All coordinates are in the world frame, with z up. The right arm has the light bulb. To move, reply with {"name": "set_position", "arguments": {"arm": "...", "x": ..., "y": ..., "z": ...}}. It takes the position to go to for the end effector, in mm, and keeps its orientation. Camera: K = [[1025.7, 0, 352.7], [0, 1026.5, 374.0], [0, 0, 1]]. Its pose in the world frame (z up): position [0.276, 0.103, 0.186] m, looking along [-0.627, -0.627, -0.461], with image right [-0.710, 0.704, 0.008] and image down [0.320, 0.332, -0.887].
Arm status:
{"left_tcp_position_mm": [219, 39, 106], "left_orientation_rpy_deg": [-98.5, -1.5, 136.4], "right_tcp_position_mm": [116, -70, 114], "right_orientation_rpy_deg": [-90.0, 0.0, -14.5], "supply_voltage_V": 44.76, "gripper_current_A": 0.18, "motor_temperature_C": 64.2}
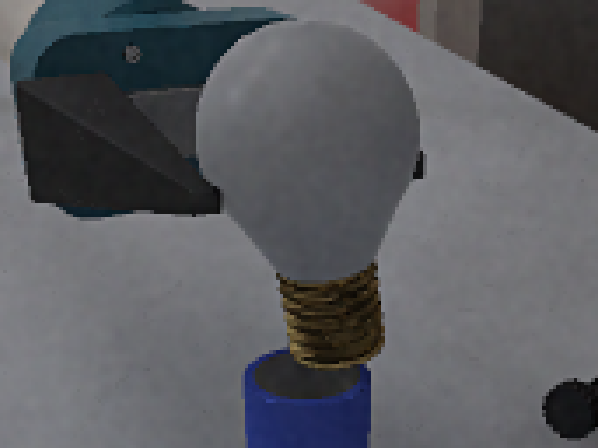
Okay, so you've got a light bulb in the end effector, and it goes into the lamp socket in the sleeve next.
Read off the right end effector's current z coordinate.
114
